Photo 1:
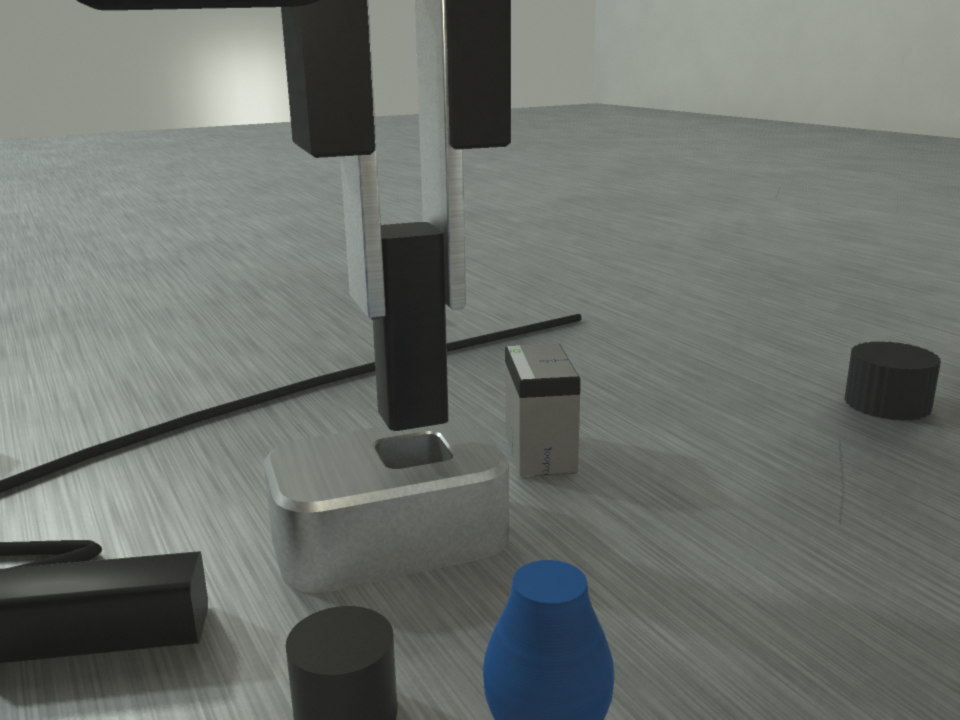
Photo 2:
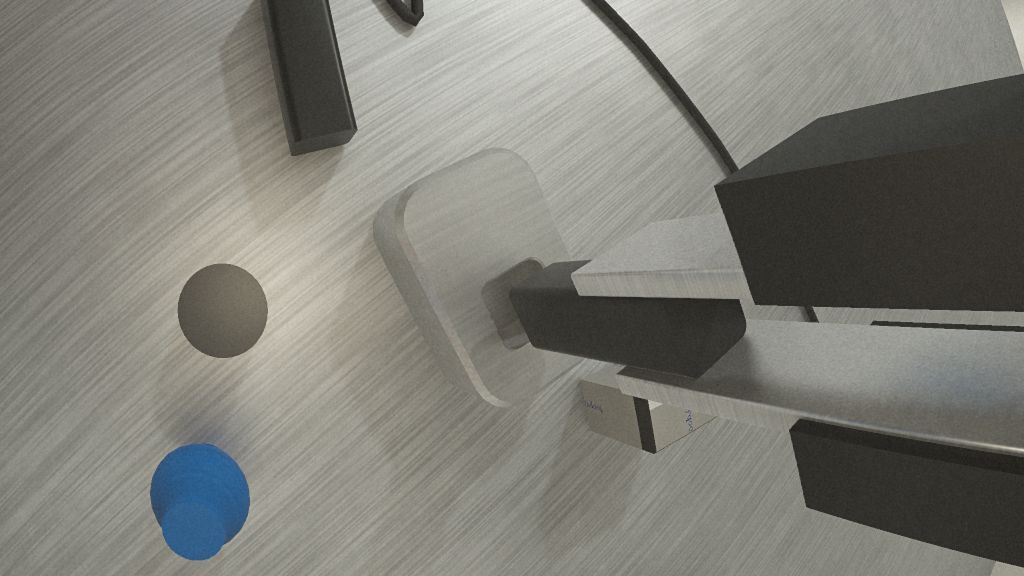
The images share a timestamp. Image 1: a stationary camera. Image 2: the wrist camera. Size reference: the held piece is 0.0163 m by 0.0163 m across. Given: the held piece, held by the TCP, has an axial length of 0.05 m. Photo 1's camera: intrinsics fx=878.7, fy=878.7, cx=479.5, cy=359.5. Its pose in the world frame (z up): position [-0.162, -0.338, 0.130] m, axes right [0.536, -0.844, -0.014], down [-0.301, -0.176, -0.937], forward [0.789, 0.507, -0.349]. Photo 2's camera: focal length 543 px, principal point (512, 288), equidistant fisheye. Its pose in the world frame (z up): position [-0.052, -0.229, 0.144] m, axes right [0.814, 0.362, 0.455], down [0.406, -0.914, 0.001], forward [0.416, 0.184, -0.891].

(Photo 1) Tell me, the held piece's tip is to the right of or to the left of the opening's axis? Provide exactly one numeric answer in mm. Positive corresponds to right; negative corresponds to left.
0.2

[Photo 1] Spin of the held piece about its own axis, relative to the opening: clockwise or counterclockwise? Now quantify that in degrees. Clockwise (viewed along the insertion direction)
0°

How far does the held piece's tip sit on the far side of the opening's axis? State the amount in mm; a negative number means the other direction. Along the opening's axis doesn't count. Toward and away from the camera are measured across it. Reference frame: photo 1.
1.0

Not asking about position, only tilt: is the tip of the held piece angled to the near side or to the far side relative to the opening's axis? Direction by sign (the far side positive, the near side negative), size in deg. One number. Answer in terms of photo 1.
0
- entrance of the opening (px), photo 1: (413, 449)
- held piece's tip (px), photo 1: (412, 415)
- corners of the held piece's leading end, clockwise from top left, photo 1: (376, 408), (432, 400), (451, 422), (390, 432)
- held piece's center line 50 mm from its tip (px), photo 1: (404, 231)
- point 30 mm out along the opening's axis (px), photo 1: (408, 344)
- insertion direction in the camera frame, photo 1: [0.01, 0.94, 0.35]
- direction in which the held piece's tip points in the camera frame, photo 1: [0.01, 0.94, 0.35]
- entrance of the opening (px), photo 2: (524, 304)
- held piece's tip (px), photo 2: (547, 305)
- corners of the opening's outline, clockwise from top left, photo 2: (478, 289), (537, 254), (566, 317), (511, 355)
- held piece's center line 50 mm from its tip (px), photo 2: (706, 313)
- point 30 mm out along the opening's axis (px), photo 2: (594, 308)
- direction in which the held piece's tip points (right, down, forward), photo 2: [-0.45, 0.00, 0.89]
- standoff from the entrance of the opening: 9.6 mm
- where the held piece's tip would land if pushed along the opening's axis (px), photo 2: (528, 304)
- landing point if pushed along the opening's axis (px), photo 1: (414, 447)

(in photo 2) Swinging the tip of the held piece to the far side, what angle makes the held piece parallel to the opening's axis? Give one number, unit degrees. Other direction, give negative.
0
